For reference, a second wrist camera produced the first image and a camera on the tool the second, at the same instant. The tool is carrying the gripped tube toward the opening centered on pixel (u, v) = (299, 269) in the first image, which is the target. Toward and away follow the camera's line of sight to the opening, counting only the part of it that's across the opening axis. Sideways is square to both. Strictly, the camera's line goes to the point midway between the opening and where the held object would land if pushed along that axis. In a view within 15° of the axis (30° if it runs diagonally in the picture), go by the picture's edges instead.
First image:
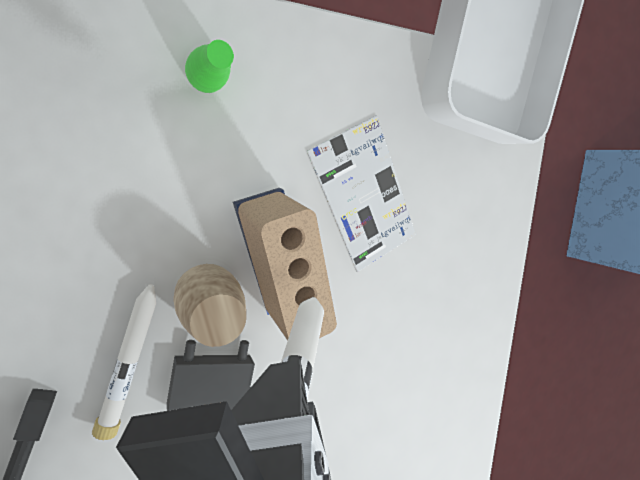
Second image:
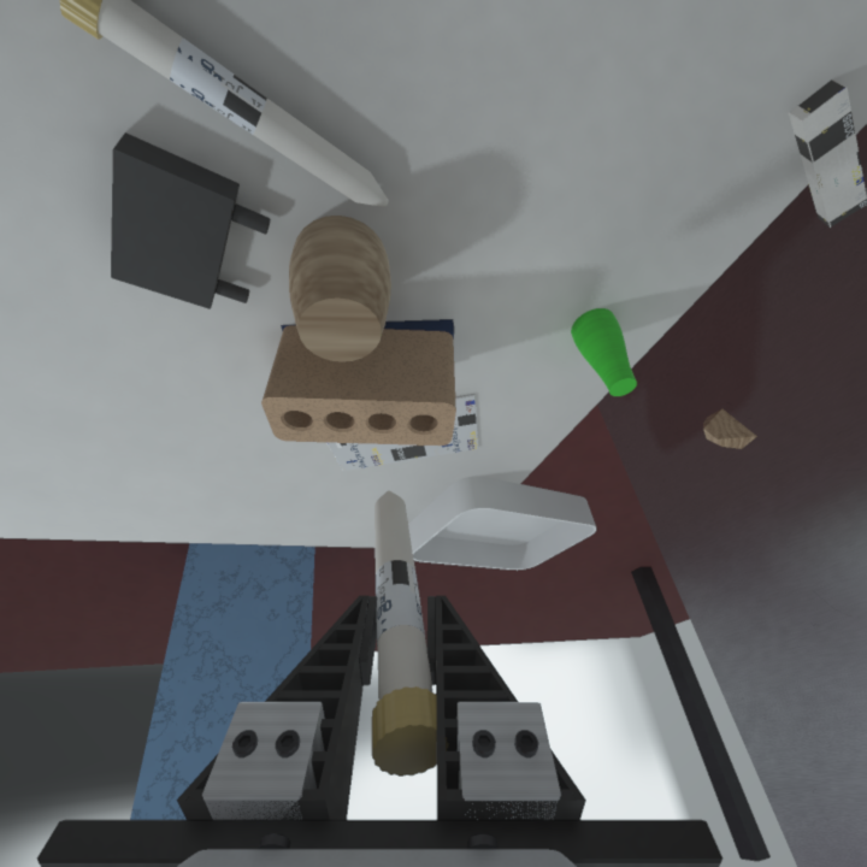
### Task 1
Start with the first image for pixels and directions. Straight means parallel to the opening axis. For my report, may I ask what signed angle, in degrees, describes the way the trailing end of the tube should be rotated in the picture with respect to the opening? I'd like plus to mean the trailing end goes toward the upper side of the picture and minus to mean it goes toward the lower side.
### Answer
+25°
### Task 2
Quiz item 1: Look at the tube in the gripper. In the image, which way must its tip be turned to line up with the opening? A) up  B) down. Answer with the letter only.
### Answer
B
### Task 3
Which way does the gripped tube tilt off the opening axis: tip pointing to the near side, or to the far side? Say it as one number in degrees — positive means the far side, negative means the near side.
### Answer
22
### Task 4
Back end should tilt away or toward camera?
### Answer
away
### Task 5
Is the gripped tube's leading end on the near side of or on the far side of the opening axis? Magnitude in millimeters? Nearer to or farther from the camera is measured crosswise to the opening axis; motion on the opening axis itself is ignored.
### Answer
10.7 mm to the near side
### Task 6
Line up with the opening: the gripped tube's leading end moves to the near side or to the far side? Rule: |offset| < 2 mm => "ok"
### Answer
far side
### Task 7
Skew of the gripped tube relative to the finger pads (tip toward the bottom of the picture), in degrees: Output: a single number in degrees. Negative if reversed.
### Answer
8
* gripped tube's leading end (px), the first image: (313, 300)
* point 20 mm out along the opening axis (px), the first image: (313, 282)
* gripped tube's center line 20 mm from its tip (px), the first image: (308, 321)
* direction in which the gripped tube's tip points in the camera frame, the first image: [0.11, -0.34, 0.93]
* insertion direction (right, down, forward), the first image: [-0.44, -0.31, 0.84]
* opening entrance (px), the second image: (382, 423)
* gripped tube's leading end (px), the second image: (388, 494)
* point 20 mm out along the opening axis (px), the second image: (379, 456)
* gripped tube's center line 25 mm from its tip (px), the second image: (391, 526)
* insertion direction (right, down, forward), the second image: [0.00, -0.80, 0.59]
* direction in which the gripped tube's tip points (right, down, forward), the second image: [-0.13, -0.37, 0.92]
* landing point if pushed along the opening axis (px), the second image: (394, 410)
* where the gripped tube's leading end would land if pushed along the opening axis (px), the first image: (281, 266)
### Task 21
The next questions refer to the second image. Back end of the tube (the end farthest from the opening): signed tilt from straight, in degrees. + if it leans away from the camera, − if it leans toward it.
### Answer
-33°
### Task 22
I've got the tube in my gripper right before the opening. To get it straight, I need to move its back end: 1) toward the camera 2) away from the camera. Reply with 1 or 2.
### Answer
2
